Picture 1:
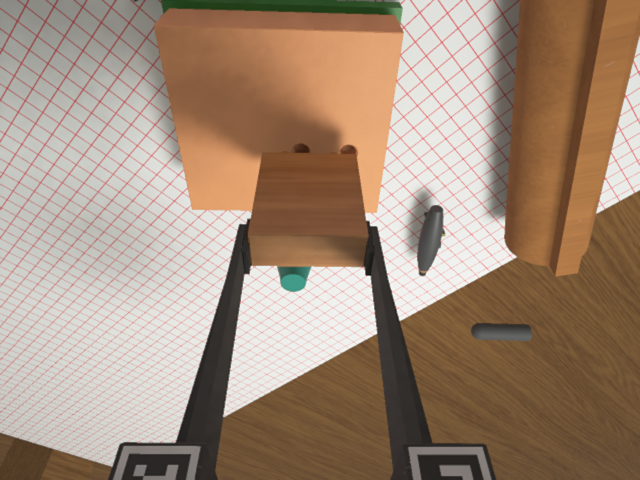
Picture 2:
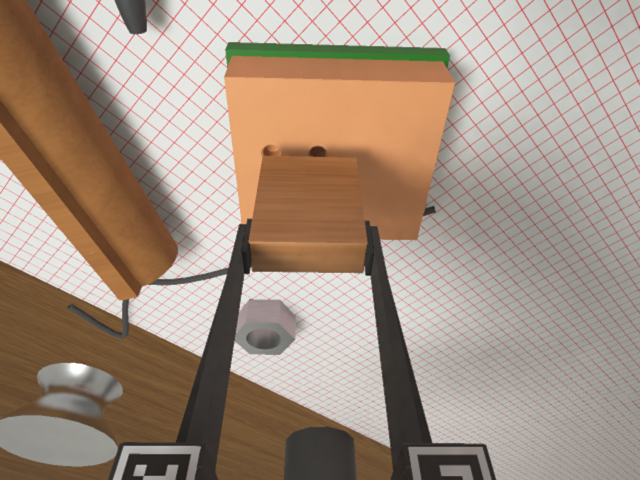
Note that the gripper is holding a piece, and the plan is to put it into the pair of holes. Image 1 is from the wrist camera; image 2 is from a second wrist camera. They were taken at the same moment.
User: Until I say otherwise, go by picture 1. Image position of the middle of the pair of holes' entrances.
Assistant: (324, 152)

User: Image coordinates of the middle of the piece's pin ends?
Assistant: (309, 158)

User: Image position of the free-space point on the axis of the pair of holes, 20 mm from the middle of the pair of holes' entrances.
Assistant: (325, 177)

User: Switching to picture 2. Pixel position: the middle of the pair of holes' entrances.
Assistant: (294, 154)

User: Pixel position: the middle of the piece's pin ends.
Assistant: (309, 160)

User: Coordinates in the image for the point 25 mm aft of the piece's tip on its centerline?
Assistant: (309, 195)

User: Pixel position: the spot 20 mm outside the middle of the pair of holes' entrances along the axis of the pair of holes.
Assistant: (292, 179)

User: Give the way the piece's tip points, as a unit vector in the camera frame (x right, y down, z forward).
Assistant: [-0.01, -0.68, 0.73]

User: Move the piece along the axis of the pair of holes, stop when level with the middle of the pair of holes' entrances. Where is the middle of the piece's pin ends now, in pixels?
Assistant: (309, 154)

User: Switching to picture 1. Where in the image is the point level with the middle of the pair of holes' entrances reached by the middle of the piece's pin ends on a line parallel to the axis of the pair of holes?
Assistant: (309, 152)

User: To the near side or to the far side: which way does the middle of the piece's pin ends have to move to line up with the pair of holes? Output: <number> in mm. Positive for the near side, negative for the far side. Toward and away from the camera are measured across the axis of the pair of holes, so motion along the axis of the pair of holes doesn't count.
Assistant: -0.3

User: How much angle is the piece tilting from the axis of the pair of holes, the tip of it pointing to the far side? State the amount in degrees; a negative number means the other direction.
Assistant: 1

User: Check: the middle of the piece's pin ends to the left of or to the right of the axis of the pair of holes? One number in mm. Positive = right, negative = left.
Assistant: -6.7

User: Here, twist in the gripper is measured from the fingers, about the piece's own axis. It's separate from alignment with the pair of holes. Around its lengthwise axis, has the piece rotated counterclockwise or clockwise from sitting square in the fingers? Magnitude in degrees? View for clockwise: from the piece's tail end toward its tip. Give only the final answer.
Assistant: 0°
